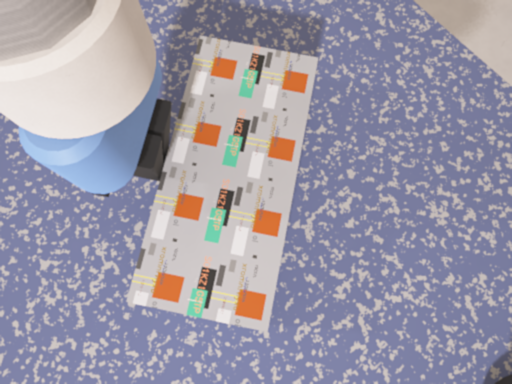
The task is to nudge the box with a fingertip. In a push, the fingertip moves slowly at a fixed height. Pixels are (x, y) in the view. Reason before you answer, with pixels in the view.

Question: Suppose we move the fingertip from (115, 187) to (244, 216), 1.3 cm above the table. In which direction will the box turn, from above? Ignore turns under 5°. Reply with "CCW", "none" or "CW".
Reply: Center of mass: (232, 182)
Looking along the push, its line passes 2.0 cm right of the center of mass.
Pushing on the right turns it counterclockwise.
Answer: CCW
